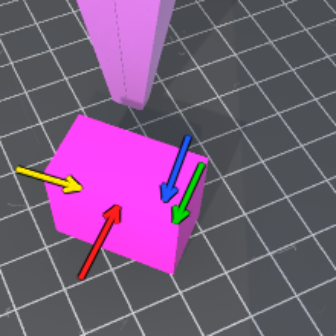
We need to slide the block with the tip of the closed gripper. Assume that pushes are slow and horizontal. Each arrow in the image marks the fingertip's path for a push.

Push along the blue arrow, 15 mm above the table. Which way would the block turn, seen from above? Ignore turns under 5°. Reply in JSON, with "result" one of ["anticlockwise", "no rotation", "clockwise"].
{"result": "clockwise"}
